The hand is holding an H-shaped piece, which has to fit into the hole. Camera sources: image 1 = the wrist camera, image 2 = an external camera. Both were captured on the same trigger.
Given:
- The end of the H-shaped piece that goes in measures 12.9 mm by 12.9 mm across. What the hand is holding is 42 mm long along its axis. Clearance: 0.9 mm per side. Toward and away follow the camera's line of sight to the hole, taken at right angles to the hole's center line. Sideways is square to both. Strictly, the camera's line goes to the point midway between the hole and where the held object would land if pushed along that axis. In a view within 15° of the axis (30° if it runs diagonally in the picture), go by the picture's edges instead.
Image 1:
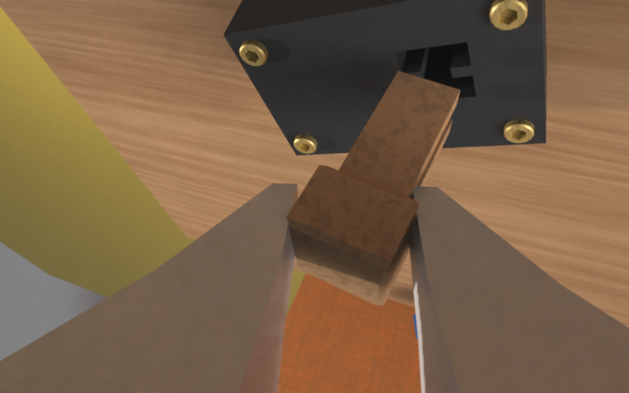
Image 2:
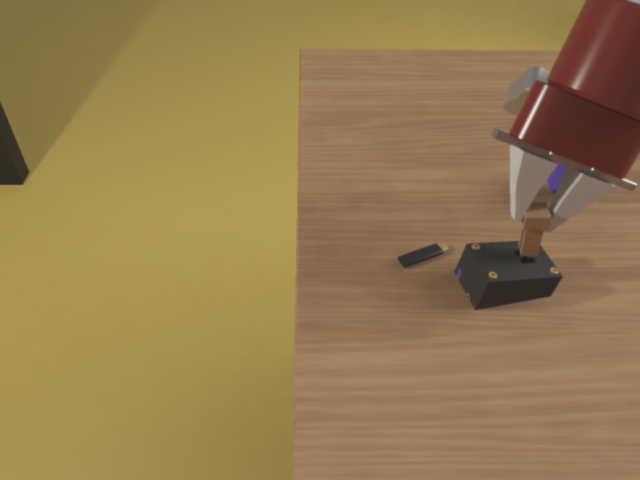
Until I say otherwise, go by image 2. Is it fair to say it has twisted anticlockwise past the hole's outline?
No

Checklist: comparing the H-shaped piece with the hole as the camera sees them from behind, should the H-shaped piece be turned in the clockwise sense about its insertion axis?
No

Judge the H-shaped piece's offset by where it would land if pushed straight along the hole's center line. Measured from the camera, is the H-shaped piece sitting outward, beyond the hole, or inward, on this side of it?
Inward

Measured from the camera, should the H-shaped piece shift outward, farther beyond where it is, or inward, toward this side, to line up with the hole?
Outward

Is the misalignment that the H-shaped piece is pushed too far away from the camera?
No

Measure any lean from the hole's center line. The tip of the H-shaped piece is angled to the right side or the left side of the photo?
It is angled to the right side.
